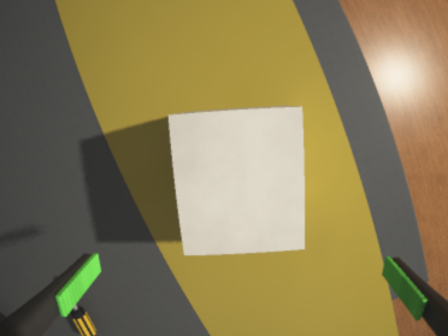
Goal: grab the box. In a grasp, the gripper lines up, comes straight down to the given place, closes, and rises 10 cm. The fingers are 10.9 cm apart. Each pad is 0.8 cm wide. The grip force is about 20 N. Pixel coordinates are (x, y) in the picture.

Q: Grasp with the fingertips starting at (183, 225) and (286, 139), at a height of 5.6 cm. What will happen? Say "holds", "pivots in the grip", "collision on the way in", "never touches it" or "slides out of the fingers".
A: collision on the way in
